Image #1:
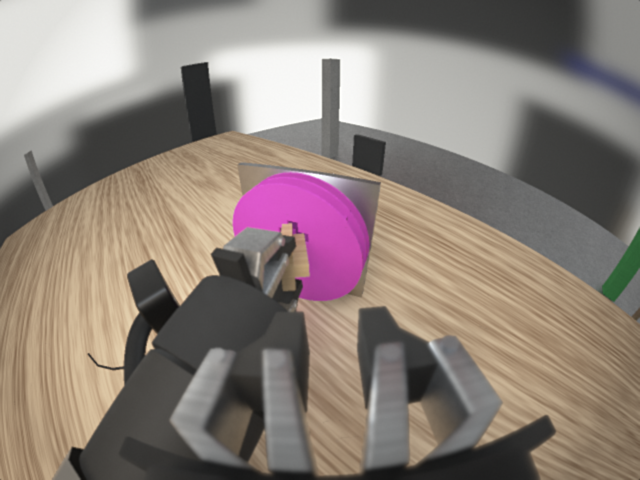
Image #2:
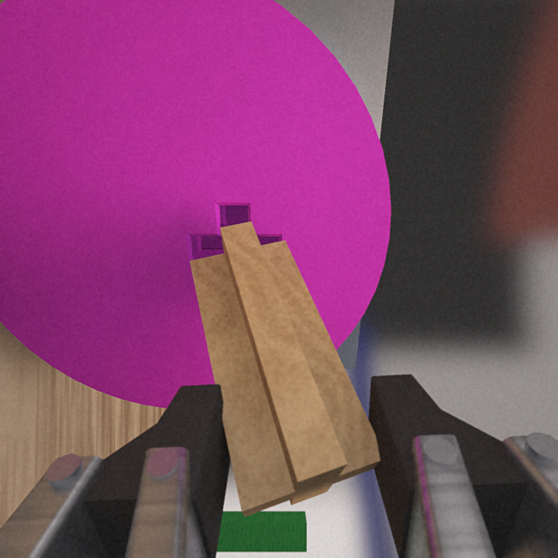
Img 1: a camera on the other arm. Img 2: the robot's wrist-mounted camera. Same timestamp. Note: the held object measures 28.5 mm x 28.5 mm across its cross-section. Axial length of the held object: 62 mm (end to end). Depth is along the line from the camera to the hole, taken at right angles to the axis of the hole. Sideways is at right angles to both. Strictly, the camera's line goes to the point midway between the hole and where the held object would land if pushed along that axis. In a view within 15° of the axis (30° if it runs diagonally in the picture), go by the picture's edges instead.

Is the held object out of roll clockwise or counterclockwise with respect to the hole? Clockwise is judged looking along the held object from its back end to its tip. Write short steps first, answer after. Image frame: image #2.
Across its tip, its midline runs from [192, 270] to [284, 250]
Matched to the hole, that would run from [191, 268] to [284, 252]
So it's rolled about 4° counterclockwise
=> Counterclockwise
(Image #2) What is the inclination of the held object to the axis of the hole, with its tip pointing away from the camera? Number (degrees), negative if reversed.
-21
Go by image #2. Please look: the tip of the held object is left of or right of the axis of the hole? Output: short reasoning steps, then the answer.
Tip at [239, 260], hole at [234, 250]
Gap along the axis ≈ 10.0 mm
Pushed straight in, it lands at [243, 250]
Its miss has a component of 7.6 px right
Scale that way ≈ 3.08 px/mm
Offset = 7.6 / 3.08 = 2.5 mm
=> Right
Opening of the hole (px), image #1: [293, 235]
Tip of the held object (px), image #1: [288, 239]
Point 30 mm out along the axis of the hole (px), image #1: [277, 255]
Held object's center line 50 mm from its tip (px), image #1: [287, 264]
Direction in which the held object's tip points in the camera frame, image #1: [-0.11, -0.35, 0.93]
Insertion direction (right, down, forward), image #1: [0.37, -0.58, 0.73]
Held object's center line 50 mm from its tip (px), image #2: [294, 425]
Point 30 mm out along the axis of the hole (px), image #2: [220, 287]
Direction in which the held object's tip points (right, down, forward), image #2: [-0.30, -0.74, 0.60]
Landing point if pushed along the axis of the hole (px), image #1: [293, 232]
